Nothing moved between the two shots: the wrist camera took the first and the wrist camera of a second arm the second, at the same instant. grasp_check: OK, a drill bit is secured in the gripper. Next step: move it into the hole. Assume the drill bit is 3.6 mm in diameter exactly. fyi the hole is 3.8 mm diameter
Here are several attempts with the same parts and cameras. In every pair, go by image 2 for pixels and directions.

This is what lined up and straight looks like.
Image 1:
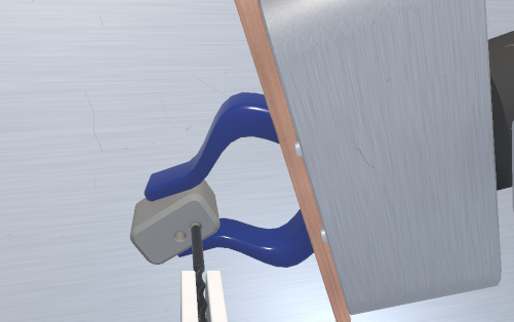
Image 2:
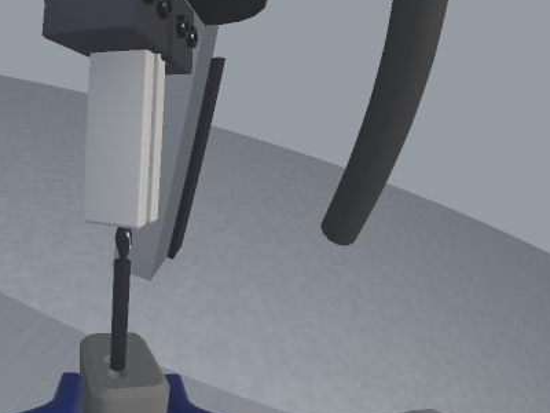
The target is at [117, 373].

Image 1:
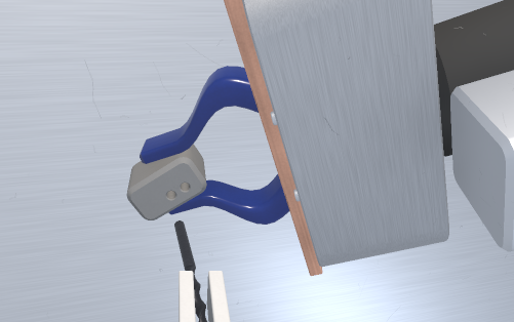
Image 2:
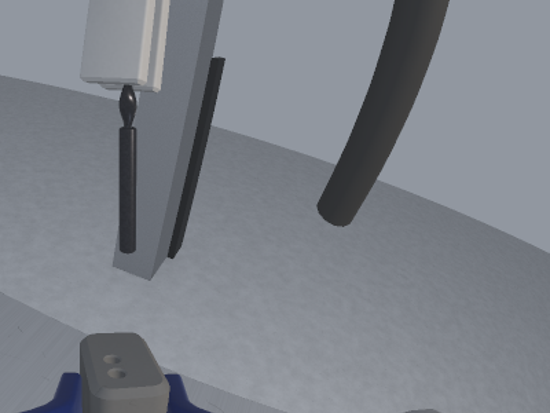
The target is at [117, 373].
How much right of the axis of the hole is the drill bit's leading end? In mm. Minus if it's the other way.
1
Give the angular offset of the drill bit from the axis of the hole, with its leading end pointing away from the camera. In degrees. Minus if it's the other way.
6.8
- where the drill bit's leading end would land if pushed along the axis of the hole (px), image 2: [121, 368]

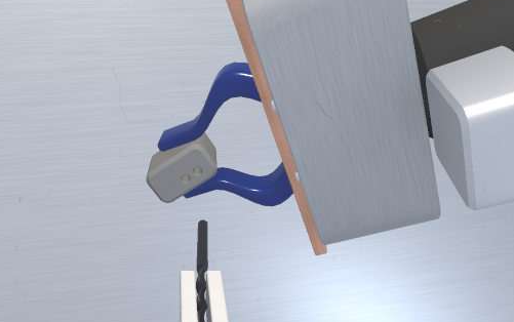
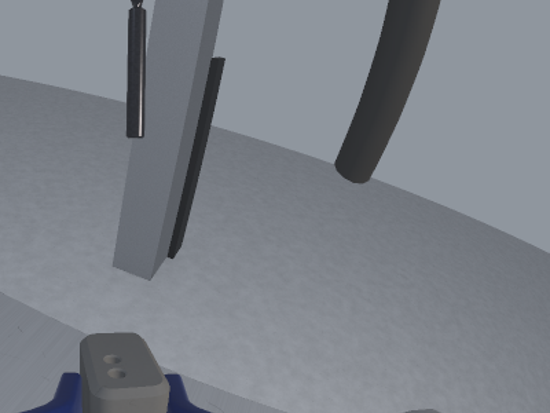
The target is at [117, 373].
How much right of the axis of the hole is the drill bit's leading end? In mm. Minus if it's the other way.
1
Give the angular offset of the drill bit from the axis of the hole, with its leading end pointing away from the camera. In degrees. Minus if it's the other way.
-0.8
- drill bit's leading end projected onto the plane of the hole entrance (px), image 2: [123, 381]

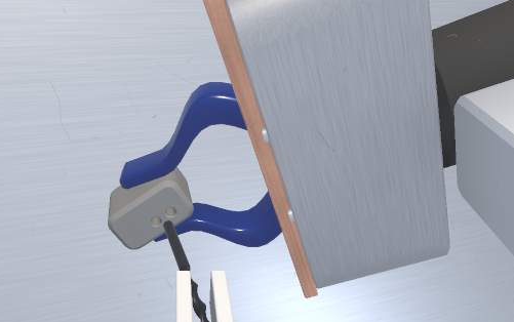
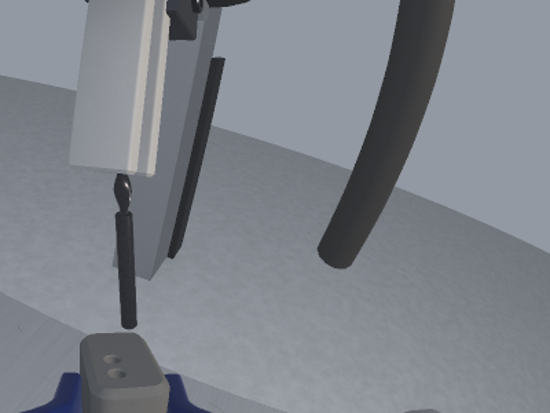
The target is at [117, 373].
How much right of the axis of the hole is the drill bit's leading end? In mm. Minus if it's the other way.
2
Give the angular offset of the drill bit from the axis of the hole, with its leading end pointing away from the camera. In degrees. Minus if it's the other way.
6.2
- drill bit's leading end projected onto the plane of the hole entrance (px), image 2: [126, 371]

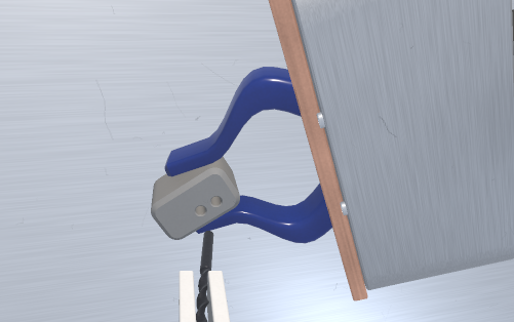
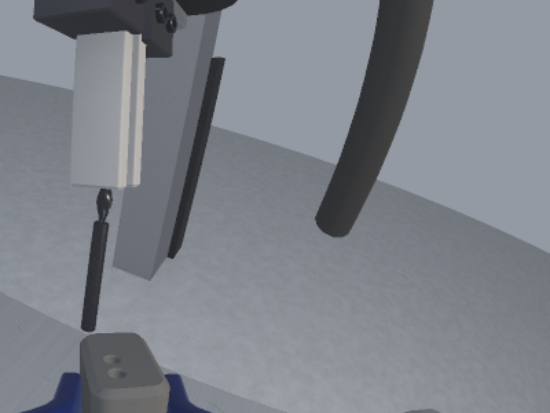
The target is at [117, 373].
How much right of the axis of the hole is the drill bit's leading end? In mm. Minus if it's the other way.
-7
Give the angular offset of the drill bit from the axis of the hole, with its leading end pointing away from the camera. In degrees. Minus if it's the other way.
-3.9
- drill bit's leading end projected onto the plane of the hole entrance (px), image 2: [87, 358]

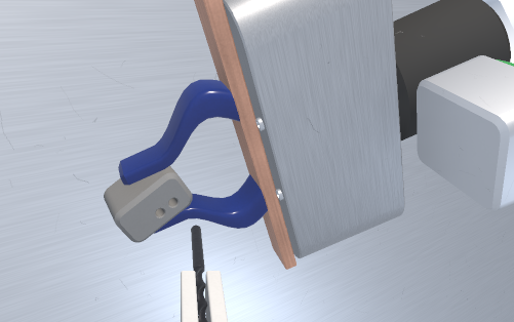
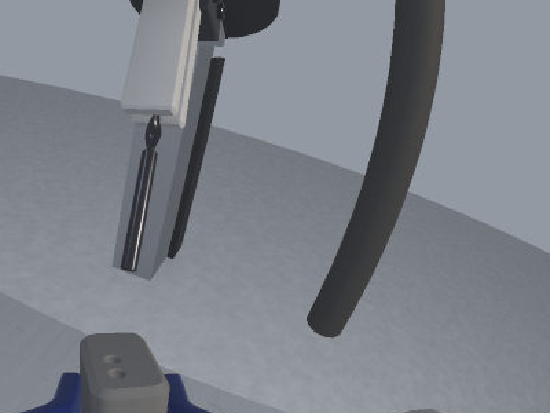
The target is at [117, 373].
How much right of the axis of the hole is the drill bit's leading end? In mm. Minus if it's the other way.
1
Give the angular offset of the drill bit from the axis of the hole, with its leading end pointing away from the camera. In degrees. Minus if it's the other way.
-17.0
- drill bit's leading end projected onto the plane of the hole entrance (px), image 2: [123, 374]
